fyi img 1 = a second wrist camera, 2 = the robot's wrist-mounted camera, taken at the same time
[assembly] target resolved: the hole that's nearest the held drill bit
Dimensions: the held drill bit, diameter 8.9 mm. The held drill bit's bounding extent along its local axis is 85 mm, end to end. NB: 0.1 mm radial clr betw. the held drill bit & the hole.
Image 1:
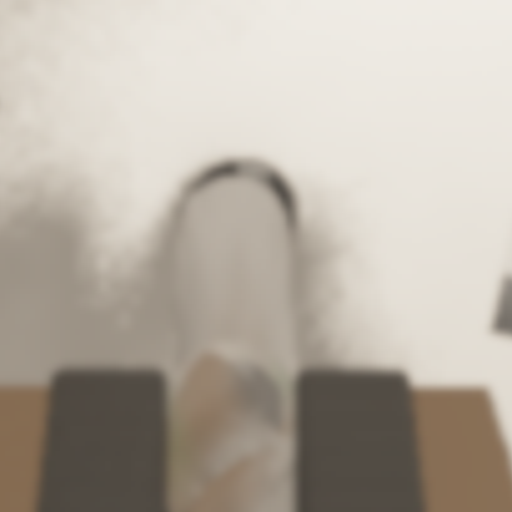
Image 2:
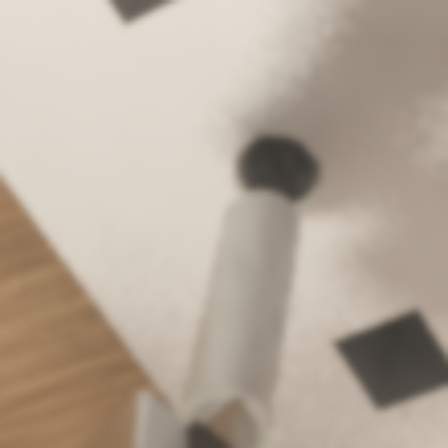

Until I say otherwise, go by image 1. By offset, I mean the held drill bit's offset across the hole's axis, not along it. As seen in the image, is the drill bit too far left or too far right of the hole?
Too far left
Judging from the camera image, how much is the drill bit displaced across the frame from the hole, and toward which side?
0.7 mm toward the left
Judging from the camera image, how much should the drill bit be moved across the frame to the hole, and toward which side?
0.7 mm toward the right
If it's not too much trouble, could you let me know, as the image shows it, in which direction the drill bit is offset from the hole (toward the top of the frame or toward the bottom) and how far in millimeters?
Toward the top of the frame, 1.2 mm
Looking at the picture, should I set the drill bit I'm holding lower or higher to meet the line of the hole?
lower
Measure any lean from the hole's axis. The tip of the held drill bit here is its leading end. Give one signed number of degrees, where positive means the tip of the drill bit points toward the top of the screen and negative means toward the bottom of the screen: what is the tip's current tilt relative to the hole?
4
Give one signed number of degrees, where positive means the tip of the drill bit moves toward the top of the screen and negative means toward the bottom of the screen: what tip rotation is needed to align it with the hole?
-4
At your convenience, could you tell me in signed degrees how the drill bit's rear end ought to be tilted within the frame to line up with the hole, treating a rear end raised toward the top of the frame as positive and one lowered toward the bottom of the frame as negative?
+4°
